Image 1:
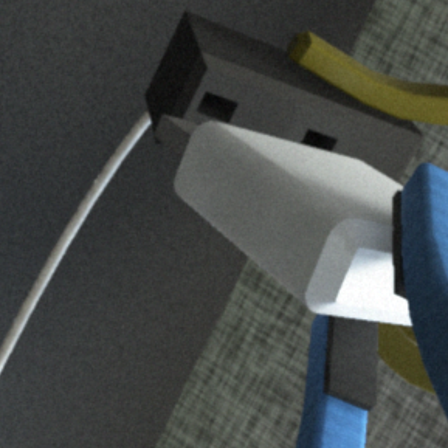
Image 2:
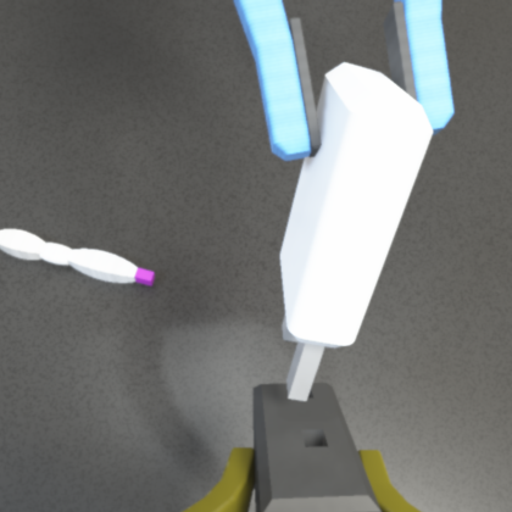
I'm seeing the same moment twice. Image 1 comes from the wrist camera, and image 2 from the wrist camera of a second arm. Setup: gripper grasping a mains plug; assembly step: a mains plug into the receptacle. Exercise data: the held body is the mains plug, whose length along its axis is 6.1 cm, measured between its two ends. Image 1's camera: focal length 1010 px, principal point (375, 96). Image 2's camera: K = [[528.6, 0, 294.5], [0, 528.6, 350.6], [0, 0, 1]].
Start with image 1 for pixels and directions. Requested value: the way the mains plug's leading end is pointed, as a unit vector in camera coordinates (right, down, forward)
[-0.58, -0.30, 0.76]
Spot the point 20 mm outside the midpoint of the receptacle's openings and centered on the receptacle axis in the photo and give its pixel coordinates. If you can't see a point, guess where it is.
(292, 174)
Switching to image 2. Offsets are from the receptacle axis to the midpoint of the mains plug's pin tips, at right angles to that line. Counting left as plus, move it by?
-4 mm
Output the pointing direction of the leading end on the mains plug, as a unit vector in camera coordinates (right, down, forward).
[-0.24, 0.80, 0.56]
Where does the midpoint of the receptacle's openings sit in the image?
(307, 412)
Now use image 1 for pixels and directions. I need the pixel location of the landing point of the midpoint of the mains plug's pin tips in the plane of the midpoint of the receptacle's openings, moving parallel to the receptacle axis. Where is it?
(216, 121)
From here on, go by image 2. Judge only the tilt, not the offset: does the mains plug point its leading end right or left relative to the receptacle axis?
left
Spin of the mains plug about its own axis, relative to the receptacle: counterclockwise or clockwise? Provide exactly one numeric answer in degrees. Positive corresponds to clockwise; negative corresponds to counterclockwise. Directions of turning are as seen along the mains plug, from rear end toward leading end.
0
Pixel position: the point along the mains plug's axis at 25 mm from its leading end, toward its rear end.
(321, 267)
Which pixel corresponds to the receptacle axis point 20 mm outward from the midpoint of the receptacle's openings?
(311, 327)
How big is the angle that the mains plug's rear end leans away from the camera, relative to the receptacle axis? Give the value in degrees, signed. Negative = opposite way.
-14
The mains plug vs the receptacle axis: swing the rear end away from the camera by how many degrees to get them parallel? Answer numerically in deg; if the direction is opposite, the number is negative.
14
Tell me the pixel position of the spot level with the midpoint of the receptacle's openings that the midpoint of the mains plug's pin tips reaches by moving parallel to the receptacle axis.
(291, 394)
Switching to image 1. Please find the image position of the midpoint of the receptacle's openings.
(269, 126)
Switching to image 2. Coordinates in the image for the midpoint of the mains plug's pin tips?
(292, 361)
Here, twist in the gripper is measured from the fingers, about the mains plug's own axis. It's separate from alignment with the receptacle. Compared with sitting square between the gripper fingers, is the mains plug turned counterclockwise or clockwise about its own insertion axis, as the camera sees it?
Clockwise
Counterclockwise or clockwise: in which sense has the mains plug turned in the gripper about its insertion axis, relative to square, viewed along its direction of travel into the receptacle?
Clockwise
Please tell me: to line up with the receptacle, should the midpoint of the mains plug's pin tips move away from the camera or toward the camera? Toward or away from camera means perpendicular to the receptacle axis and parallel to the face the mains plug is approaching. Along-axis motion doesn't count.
toward
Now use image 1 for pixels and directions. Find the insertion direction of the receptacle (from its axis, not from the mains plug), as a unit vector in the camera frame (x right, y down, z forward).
[-0.29, -0.40, 0.87]
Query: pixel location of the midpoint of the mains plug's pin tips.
(224, 141)
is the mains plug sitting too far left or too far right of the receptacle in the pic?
too far left
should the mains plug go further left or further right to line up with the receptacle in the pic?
further right
